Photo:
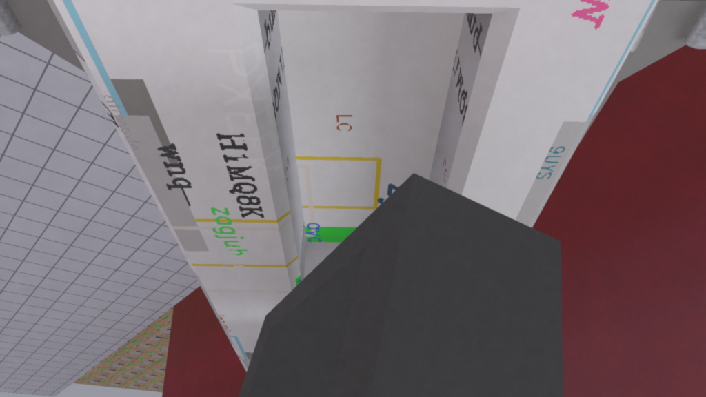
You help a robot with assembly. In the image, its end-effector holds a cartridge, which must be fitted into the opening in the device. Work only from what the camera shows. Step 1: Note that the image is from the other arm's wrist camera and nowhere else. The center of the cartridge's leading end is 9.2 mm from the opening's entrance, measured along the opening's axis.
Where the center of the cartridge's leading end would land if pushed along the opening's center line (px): [370, 234]
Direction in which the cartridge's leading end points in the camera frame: [0.22, -0.81, 0.55]
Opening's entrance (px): [365, 208]

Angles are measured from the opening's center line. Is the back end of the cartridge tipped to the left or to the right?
left

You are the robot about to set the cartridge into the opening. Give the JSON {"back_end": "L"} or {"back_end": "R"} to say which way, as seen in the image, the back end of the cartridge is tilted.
{"back_end": "L"}
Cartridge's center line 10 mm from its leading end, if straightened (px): [371, 354]

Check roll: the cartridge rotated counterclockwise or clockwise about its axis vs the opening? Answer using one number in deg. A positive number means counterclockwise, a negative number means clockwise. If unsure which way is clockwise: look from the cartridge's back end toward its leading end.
-24

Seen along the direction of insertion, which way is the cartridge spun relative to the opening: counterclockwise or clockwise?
It's spun clockwise.
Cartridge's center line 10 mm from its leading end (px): [356, 353]
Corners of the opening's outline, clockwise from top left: [254, 21], [495, 24], [419, 299], [302, 297]
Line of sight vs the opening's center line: 55°

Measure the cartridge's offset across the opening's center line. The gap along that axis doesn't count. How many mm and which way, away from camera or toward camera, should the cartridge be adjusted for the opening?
7.1 mm toward the camera.

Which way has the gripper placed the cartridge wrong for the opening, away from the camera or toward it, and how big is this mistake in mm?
Away from the camera, 7.1 mm.

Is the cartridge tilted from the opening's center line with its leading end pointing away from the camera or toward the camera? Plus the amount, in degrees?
Toward, 2°

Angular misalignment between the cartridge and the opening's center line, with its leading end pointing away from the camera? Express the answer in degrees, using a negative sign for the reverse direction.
-2
